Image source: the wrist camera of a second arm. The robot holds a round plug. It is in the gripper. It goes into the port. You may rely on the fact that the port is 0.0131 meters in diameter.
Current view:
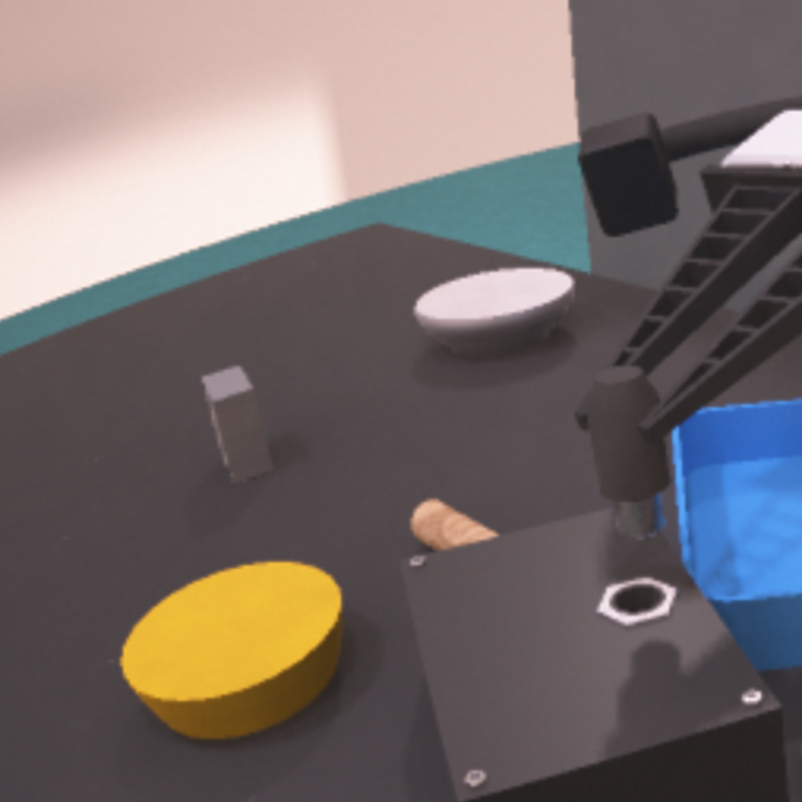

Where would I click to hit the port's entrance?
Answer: (637, 599)
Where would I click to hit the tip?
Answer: (642, 531)
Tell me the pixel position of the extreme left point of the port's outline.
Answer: (614, 602)
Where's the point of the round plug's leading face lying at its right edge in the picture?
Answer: (658, 528)
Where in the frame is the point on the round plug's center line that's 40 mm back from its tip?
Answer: (620, 394)
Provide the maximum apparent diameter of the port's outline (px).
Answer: 47 px
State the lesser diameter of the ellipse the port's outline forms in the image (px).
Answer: 25 px
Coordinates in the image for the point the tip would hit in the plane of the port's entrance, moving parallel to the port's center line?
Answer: (650, 590)
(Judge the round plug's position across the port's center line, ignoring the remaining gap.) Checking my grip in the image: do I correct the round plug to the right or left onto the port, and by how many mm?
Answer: Left, 3.9 mm
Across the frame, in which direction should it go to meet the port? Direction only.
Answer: left
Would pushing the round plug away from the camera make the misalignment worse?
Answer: Yes
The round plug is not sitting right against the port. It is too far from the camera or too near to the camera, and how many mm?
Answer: Too far from the camera, by 3.6 mm.
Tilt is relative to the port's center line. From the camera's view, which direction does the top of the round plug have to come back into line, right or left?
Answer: Right
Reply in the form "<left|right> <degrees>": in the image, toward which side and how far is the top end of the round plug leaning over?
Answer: left 2
